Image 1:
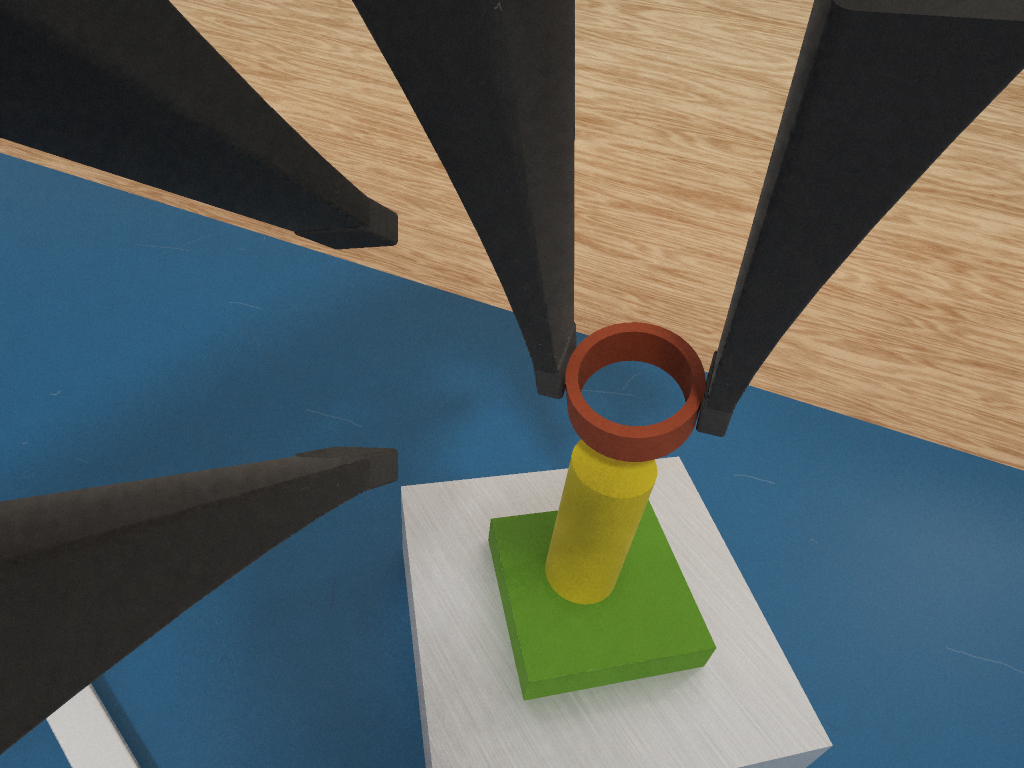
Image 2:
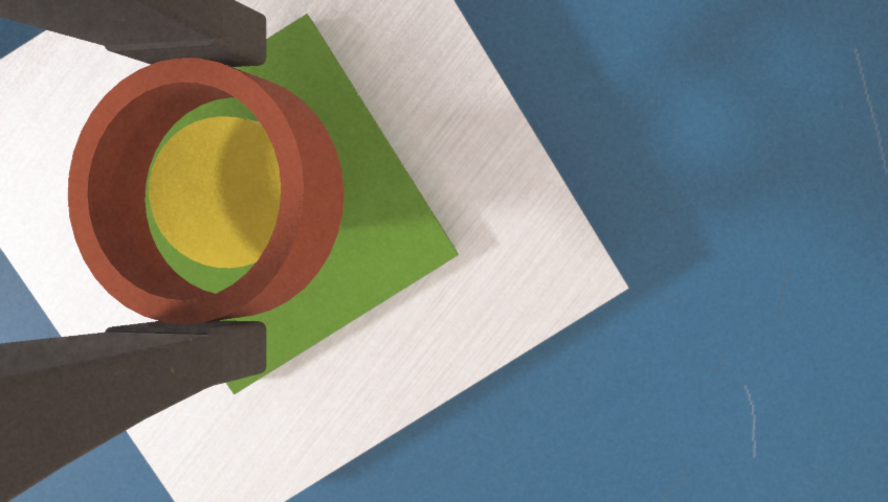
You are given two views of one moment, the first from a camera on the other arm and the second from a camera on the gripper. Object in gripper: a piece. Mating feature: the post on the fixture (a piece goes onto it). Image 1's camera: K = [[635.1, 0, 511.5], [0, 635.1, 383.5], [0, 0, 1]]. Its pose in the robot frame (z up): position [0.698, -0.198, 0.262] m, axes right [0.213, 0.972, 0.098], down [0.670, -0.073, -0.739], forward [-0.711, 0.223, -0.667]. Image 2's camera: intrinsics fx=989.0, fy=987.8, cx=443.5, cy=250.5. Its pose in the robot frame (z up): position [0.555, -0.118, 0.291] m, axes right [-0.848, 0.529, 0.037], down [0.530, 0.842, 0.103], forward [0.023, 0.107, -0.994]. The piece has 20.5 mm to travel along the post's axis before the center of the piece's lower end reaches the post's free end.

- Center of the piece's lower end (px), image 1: [631, 404]
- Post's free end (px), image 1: [614, 463]
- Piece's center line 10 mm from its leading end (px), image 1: [633, 385]
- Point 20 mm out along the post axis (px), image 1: [629, 416]
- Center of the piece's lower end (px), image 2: [231, 196]
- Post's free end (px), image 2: [225, 192]
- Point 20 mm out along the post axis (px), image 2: [201, 198]
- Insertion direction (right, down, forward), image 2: [-0.04, -0.10, 0.99]
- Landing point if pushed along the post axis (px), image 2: [252, 190]
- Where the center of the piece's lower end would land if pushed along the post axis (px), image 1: [616, 452]
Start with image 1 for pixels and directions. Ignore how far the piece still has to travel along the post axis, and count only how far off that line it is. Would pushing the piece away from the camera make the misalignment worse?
Yes
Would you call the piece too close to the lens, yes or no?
No
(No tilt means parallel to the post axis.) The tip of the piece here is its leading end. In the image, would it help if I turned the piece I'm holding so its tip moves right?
No
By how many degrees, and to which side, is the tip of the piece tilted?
6° to the right
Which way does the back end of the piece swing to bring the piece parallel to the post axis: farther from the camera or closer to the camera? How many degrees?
19 deg farther
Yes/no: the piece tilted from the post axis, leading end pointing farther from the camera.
Yes
